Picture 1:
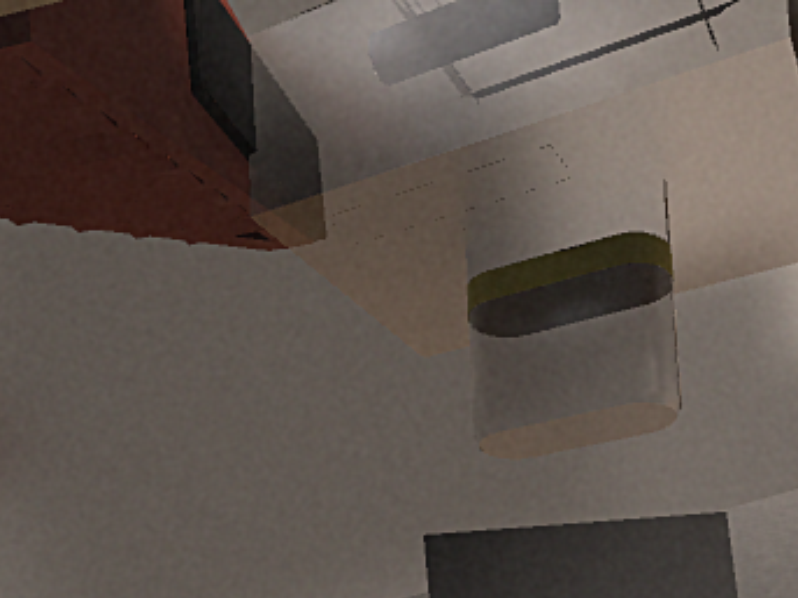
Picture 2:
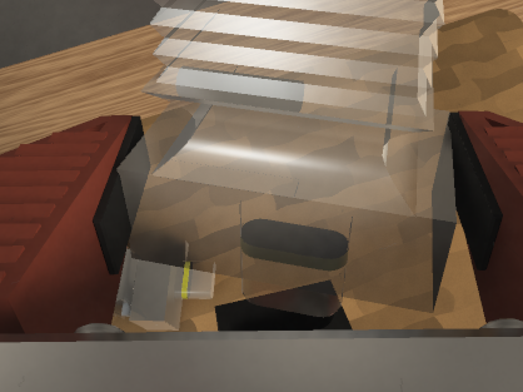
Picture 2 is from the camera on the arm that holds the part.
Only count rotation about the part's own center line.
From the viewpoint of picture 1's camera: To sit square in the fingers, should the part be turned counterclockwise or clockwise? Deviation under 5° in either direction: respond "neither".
clockwise
